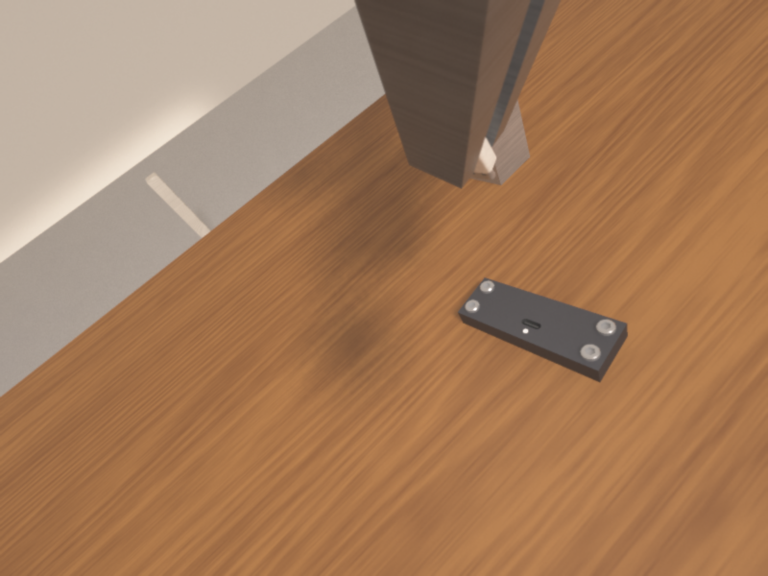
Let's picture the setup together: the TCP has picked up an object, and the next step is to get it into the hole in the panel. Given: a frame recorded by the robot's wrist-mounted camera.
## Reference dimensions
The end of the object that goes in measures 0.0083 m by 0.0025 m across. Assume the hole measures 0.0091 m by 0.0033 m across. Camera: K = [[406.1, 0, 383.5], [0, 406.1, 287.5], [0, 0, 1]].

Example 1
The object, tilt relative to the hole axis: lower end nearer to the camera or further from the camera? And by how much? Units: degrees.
21° further
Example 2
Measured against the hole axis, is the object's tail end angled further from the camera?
No
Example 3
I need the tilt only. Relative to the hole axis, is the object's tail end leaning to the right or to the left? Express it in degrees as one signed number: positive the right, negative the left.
-9
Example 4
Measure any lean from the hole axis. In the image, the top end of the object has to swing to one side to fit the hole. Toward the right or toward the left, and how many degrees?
Toward the right, 9°
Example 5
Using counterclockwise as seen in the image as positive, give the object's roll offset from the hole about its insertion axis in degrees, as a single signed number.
6
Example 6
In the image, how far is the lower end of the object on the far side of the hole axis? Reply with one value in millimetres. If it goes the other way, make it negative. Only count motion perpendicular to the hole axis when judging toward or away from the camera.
0.6
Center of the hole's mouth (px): (531, 323)
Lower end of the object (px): (483, 175)
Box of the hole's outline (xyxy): [521, 318, 541, 329]
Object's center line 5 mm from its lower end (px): (478, 167)
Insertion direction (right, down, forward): [0.42, 0.63, 0.65]
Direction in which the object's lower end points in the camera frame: [0.52, 0.29, 0.80]
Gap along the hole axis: 79.5 mm
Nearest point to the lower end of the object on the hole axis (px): (484, 176)
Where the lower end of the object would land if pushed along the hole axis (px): (529, 322)
